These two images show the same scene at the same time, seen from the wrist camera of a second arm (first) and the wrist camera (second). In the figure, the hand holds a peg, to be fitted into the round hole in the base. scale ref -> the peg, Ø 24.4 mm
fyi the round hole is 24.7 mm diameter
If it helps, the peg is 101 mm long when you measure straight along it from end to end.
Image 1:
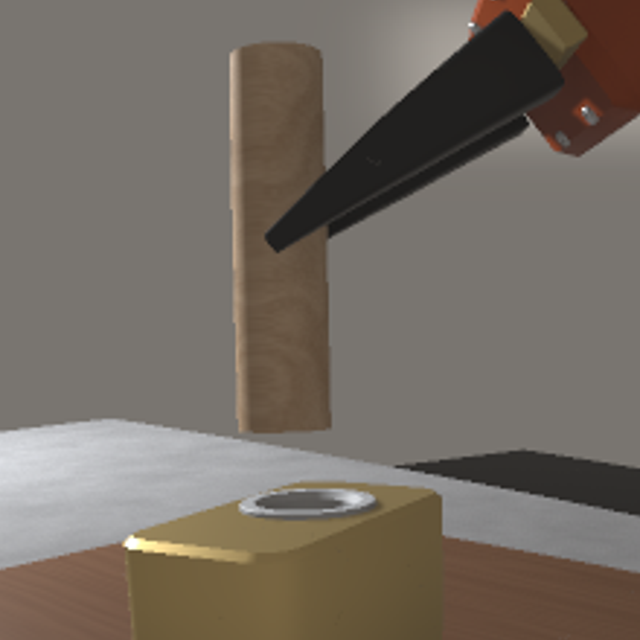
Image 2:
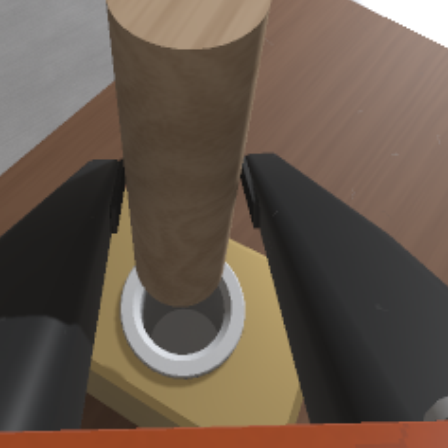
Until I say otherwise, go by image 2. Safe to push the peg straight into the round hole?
Not yet. Swing the peg's tail end 2° left, pivoting on its tip. Move the peg 5.3 mm towards the camera. Then push it straight in.
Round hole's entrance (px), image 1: (307, 500)
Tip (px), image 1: (284, 429)
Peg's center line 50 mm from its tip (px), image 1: (279, 239)
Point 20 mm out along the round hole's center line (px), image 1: (304, 425)
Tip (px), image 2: (179, 258)
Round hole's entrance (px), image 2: (181, 304)
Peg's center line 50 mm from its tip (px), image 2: (182, 164)
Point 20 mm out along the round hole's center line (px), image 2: (180, 277)
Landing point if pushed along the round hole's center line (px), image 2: (181, 284)
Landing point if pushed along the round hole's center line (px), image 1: (287, 500)
